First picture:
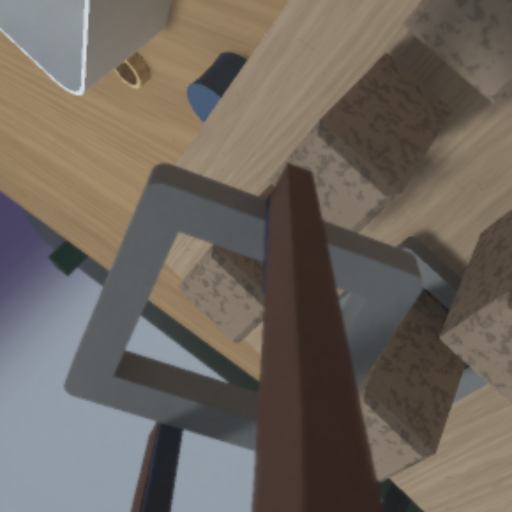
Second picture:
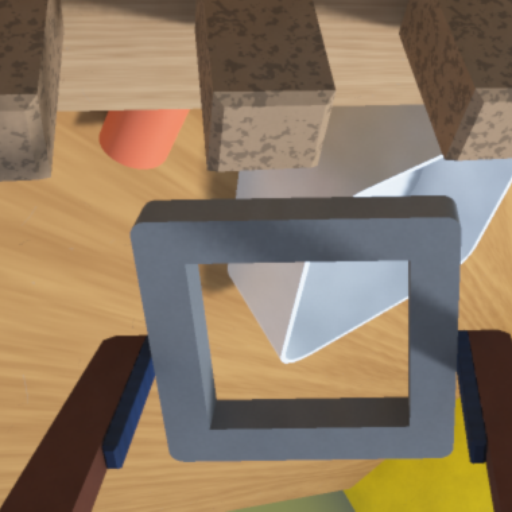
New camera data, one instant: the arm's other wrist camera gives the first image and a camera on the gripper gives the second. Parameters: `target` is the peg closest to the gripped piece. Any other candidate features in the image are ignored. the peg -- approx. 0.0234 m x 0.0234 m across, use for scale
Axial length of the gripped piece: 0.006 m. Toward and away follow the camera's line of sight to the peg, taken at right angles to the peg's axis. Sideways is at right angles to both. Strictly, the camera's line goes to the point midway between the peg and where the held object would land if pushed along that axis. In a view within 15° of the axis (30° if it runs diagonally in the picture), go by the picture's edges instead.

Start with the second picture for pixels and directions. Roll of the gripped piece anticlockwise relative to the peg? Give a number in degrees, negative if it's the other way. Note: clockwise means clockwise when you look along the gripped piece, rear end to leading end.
10
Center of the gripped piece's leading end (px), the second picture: (307,322)
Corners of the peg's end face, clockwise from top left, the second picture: (224,107), (326,105), (311,167), (218,171)
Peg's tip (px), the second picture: (270,139)
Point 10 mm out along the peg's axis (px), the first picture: (308,214)

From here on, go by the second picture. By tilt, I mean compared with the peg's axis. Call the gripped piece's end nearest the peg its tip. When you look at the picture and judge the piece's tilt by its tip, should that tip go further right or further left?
The tip should go further left.
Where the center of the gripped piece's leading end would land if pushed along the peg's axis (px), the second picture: (274,135)
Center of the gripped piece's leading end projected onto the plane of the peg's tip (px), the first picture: (329,196)
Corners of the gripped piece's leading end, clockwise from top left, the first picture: (156,157), (421,255), (305,437), (70,364)

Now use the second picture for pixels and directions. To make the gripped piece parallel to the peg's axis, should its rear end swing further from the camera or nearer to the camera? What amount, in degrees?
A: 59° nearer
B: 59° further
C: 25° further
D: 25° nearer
C

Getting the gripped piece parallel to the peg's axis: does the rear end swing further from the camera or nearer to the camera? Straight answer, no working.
Further
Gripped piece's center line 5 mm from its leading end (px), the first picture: (237,333)

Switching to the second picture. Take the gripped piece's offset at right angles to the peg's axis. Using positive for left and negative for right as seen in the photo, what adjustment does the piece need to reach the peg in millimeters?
+1.0 mm

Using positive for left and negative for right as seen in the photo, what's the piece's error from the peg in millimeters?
-1.0 mm

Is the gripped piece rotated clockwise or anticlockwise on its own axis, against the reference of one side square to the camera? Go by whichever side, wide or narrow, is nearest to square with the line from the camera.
Anticlockwise
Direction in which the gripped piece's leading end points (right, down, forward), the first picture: [0.00, -0.40, 0.92]
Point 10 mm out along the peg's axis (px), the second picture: (277,179)
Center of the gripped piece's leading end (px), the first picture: (238,312)
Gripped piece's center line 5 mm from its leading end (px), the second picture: (304,344)
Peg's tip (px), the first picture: (327,190)

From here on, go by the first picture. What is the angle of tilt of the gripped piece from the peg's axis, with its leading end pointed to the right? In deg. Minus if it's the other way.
-23

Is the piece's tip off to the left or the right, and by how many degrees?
The left, 23°
